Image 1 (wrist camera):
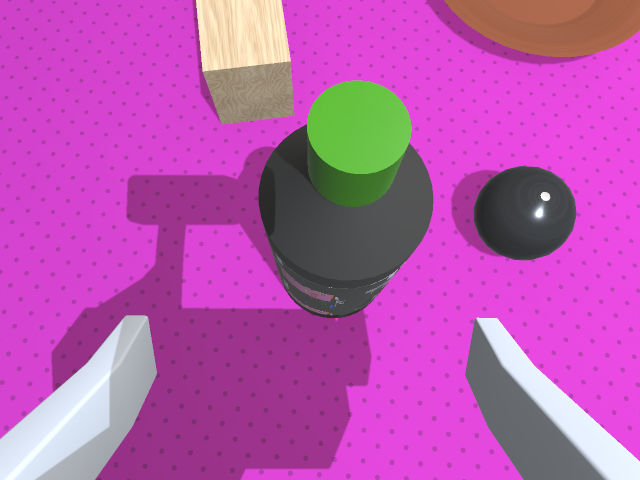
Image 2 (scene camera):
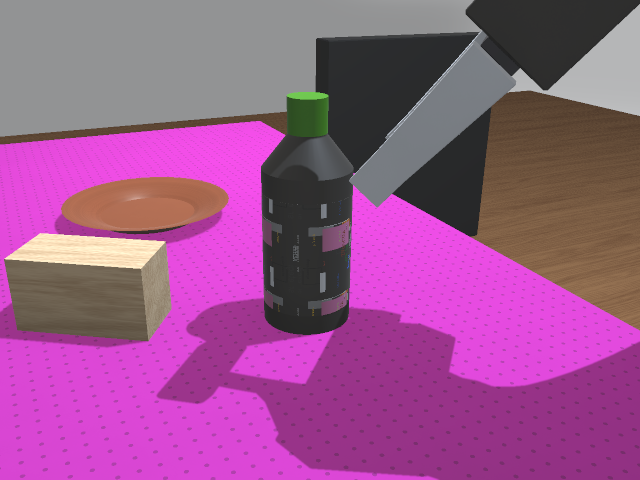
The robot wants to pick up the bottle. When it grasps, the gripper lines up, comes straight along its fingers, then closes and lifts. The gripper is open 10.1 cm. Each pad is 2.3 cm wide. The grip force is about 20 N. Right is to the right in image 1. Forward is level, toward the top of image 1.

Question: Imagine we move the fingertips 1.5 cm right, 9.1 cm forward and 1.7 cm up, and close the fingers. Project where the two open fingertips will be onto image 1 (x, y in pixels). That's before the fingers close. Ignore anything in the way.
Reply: [206, 67] and [504, 71]

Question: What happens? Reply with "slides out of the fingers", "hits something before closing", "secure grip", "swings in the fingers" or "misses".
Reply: secure grip

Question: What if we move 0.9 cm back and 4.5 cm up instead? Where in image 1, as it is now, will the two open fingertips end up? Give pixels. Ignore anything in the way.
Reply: [82, 377] and [538, 379]

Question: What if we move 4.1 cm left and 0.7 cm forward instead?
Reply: [26, 322] and [342, 324]
